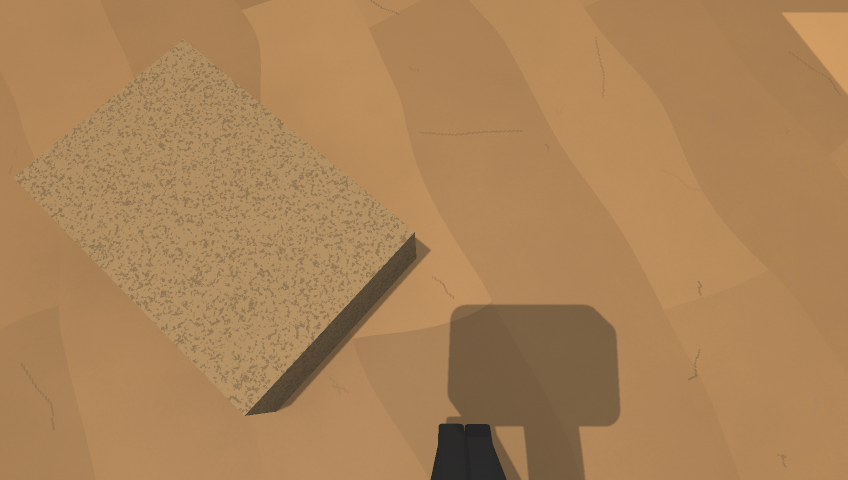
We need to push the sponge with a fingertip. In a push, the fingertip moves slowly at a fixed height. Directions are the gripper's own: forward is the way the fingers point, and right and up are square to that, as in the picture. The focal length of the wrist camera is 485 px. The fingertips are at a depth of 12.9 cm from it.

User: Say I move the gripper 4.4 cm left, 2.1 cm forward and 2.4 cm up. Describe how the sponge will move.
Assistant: It slides along with almost no turn.

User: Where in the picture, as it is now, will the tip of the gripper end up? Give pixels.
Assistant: (308, 313)
